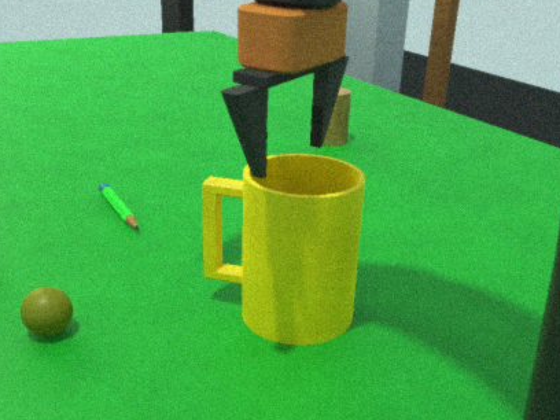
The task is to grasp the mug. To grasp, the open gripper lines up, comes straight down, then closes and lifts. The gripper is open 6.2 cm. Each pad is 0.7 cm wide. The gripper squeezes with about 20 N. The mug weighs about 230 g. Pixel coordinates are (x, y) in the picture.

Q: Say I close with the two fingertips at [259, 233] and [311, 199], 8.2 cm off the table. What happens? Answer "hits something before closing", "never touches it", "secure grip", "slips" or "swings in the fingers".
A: secure grip
